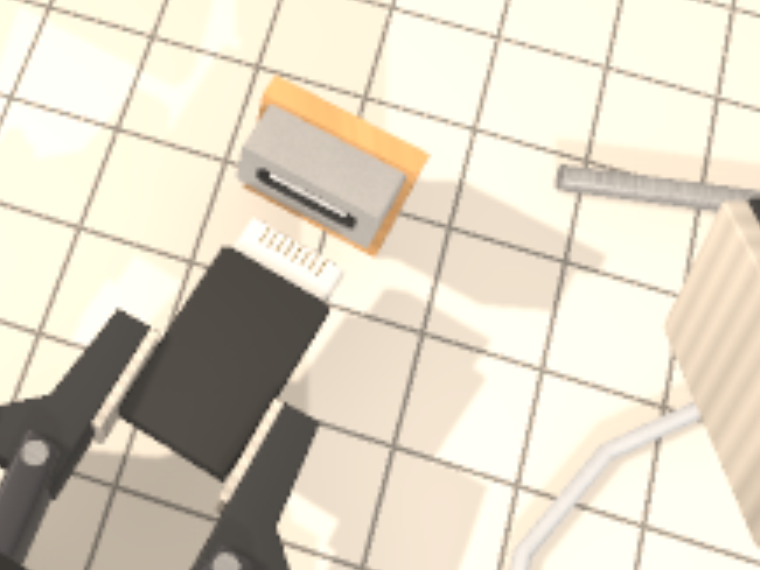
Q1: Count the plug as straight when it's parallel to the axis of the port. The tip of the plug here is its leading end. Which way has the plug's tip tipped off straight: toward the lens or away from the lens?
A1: Toward the lens, by 4°.
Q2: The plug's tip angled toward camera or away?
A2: toward
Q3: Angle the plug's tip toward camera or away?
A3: away
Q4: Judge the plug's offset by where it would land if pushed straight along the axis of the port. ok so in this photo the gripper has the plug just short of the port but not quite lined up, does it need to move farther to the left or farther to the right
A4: farther to the left
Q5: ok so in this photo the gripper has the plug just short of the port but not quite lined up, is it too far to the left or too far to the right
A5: too far to the right
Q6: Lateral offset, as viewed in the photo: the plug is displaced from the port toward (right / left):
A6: Right
